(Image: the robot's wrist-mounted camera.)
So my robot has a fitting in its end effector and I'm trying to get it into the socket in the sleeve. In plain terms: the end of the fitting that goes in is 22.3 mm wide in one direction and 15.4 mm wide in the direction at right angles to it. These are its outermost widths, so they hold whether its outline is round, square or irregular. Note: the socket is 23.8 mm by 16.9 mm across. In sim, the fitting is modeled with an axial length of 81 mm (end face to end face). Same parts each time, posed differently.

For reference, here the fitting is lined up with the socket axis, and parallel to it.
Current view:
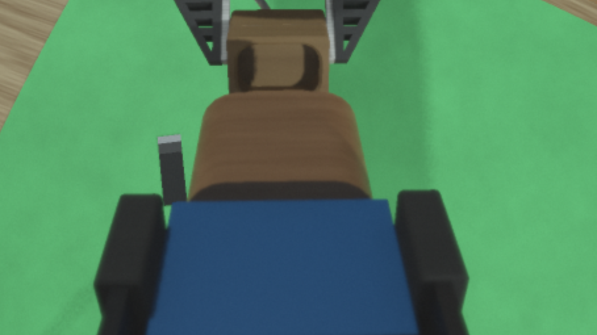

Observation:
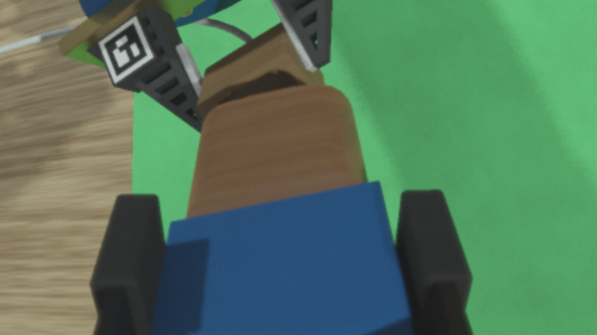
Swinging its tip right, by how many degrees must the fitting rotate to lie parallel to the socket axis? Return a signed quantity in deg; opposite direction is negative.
0.0
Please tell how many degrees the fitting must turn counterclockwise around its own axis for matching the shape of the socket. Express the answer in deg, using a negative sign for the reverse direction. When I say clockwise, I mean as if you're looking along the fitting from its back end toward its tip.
19.8
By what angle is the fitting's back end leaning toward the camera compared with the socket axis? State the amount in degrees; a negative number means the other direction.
0.0
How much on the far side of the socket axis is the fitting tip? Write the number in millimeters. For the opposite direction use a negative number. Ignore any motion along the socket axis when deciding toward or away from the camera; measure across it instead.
-3
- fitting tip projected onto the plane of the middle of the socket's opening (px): [278, 100]
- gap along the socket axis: 9 mm

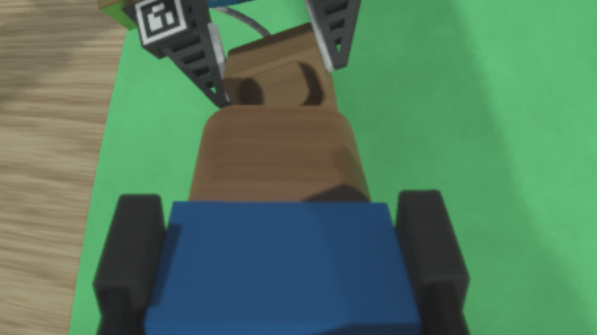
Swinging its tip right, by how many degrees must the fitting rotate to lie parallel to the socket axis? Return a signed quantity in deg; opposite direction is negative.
0.8
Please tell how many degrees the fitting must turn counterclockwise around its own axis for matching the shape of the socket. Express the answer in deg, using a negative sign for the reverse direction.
21.5
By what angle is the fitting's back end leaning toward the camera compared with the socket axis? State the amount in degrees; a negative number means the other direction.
3.4
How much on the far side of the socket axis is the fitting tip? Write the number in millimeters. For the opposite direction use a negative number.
-2
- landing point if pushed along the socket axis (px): [278, 89]
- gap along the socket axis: 27 mm

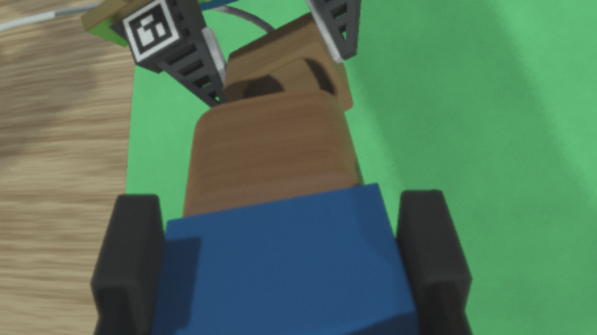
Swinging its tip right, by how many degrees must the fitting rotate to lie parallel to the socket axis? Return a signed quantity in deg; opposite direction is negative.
2.1
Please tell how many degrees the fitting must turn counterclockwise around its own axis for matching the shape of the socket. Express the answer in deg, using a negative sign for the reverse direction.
18.7
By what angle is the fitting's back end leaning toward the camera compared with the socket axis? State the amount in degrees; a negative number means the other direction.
1.3
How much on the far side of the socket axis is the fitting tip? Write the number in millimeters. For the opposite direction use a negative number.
1
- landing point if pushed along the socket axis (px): [270, 99]
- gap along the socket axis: 12 mm

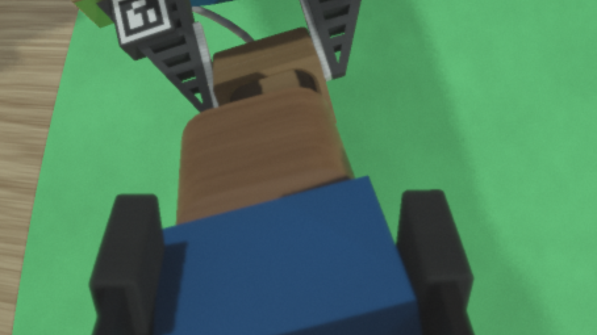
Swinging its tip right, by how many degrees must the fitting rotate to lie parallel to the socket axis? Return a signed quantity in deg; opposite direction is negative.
0.0
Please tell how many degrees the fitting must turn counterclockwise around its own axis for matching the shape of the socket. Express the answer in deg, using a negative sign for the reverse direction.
1.9
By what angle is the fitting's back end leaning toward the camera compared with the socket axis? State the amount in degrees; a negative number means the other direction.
0.0
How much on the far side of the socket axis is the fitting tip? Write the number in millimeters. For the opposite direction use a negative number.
-1
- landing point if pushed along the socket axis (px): [253, 105]
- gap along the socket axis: 10 mm

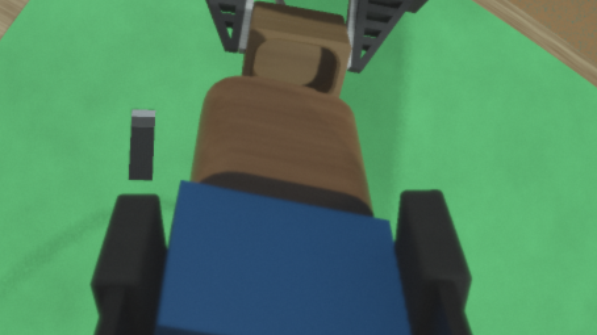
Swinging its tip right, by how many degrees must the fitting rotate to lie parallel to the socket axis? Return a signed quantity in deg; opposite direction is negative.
0.4
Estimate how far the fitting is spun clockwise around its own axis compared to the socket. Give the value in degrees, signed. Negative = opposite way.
4.6
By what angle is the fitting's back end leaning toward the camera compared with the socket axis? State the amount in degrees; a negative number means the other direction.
-2.1
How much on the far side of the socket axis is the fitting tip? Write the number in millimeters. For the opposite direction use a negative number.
-3
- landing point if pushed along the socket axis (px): [277, 62]
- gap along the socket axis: 27 mm

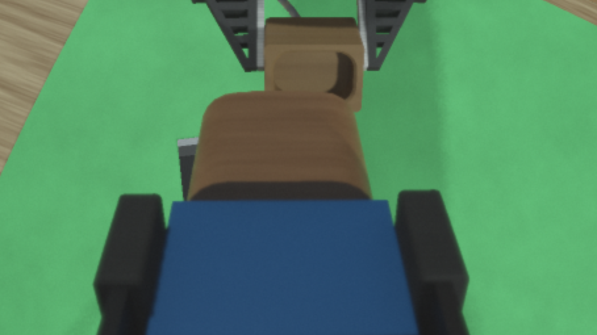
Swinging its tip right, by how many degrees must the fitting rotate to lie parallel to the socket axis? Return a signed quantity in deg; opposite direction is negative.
0.0
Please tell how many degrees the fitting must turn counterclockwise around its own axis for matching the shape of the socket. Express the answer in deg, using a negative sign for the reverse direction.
0.6
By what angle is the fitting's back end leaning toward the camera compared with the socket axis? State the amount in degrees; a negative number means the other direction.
0.0
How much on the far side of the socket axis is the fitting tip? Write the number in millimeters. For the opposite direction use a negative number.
-4
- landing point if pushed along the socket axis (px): [278, 68]
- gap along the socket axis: 30 mm

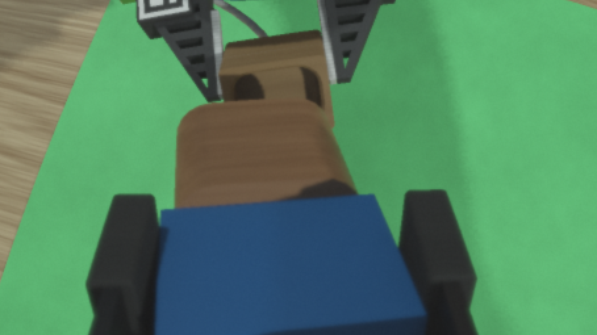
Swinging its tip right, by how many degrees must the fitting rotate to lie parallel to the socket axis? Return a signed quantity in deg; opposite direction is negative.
7.0
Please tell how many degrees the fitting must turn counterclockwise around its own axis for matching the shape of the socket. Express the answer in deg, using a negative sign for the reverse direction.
8.3
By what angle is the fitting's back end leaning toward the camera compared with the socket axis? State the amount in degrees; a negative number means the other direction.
-0.7
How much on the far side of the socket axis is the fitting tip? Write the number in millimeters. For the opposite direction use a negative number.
2
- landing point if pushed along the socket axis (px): [253, 103]
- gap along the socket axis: 15 mm
